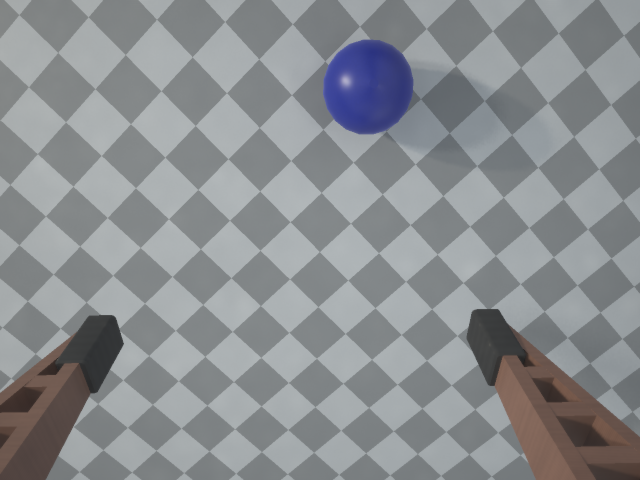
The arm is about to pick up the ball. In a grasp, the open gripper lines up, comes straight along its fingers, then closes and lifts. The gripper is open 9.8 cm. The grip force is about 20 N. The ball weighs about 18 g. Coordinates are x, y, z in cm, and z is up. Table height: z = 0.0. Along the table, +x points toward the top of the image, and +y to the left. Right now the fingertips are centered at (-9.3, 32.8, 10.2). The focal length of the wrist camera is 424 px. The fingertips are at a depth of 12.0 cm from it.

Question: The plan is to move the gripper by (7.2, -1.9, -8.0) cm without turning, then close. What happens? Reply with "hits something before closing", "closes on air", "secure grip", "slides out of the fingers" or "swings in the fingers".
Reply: secure grip

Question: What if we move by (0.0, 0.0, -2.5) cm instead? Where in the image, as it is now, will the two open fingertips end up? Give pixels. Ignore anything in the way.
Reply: (152, 297) and (442, 292)

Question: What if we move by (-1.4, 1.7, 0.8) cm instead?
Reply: (51, 391) and (412, 384)

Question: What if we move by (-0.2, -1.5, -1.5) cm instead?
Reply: (189, 314) and (495, 309)

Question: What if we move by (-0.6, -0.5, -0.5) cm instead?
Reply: (148, 340) and (478, 335)

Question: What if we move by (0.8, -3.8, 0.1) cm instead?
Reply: (256, 304) and (610, 298)
